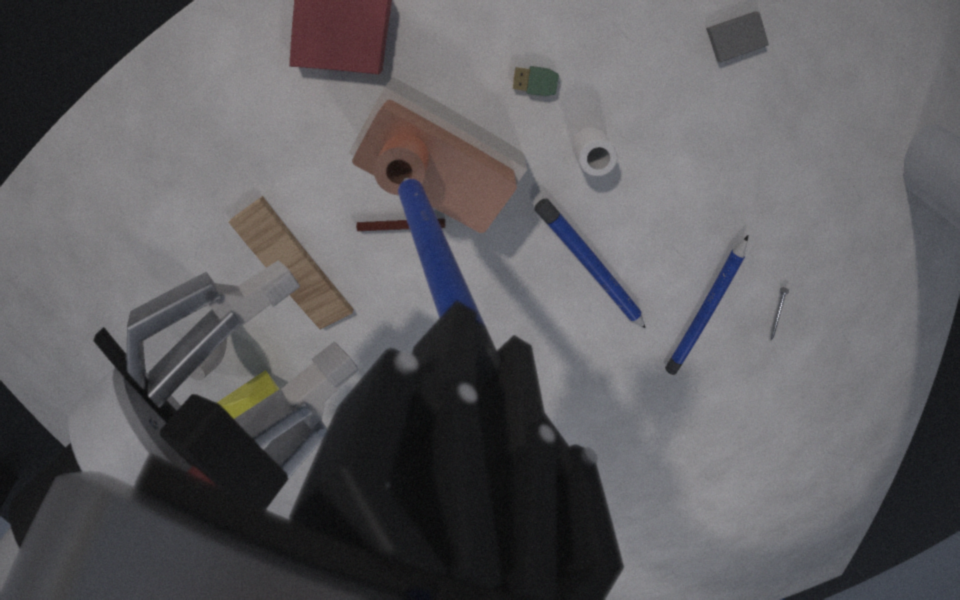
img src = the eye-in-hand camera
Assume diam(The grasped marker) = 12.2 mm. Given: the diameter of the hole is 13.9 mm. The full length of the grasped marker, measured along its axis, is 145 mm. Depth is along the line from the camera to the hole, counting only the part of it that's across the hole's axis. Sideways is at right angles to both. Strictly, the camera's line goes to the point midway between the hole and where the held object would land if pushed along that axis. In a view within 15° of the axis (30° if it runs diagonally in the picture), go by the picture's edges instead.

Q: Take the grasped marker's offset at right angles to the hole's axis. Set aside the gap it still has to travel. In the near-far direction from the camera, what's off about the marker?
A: It's too far from the camera.
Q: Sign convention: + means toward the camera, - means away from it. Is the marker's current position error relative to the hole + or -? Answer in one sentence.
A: The error is -.
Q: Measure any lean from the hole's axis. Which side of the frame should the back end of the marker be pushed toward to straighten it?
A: Left
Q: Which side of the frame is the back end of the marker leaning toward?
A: Right
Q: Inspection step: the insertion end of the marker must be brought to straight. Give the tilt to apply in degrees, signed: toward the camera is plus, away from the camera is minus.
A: 6.4°
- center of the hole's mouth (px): (399,171)
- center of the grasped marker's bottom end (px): (405,178)
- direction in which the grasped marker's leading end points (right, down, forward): [-0.26, -0.56, 0.79]
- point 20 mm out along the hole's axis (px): (393,187)
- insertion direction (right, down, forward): [0.00, -0.59, 0.81]
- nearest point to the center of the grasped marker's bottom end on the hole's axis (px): (398,173)
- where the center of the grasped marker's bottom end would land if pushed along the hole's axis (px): (406,176)
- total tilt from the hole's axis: 15.2°
